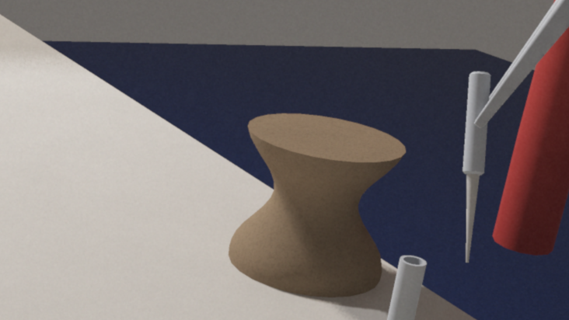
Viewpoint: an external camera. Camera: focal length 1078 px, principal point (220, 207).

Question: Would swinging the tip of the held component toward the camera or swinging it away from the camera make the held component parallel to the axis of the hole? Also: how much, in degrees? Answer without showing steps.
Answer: away, 20°
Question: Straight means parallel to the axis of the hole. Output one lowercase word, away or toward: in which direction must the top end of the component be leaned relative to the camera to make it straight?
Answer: toward
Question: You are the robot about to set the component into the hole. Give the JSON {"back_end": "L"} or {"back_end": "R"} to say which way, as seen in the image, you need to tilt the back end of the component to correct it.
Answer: {"back_end": "R"}
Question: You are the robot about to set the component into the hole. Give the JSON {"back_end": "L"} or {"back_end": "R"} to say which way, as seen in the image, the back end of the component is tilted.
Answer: {"back_end": "L"}
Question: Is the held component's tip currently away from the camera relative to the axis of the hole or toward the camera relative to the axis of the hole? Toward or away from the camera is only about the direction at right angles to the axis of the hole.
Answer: away
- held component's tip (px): (467, 262)
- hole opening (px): (413, 260)
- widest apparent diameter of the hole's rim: 20 px
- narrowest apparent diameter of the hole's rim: 7 px
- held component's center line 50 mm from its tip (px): (475, 147)
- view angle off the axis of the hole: 69°
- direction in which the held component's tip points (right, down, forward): [-0.08, 1.00, -0.03]
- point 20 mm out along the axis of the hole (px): (422, 217)
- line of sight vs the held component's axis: 90°
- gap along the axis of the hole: 0.0014 m
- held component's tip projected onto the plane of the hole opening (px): (466, 265)
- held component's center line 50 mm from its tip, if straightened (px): (492, 153)
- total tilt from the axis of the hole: 22°
